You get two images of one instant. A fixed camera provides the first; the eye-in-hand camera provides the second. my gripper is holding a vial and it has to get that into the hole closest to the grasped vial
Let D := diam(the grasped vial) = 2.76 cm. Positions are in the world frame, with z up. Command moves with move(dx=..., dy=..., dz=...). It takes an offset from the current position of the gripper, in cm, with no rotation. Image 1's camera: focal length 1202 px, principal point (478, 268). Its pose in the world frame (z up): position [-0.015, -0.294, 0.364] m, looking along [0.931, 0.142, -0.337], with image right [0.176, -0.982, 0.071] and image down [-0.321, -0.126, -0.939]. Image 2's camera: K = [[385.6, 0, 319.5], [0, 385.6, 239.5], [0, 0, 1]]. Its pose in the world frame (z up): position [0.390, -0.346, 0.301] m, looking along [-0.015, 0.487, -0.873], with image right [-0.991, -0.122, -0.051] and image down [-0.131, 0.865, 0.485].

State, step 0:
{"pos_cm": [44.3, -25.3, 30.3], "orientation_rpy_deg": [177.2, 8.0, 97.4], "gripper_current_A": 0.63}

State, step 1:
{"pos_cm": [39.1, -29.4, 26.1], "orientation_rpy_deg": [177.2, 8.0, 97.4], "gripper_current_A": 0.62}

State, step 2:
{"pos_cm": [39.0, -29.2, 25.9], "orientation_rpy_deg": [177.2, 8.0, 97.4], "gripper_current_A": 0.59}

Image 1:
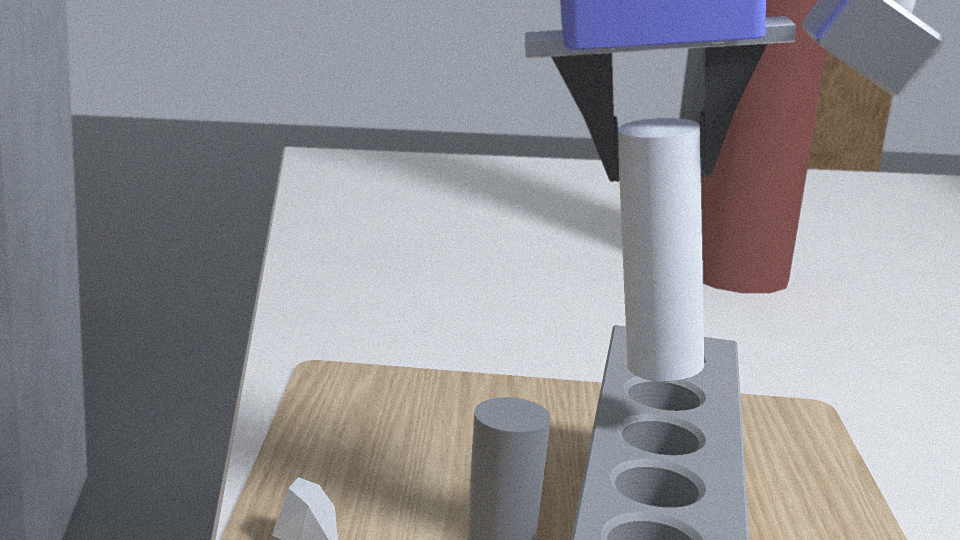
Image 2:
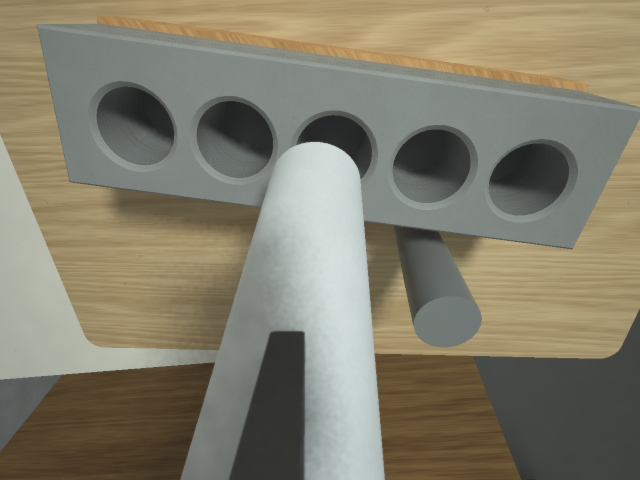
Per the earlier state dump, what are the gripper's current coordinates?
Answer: [39.0, -29.2, 25.9]
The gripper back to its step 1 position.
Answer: move(dx=0.1, dy=-0.2, dz=0.2)
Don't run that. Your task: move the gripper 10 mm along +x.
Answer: move(dx=1.0, dy=0.0, dz=0.0)
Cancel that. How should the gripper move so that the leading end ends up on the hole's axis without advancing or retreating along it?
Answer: move(dx=-0.5, dy=-0.2, dz=0.0)
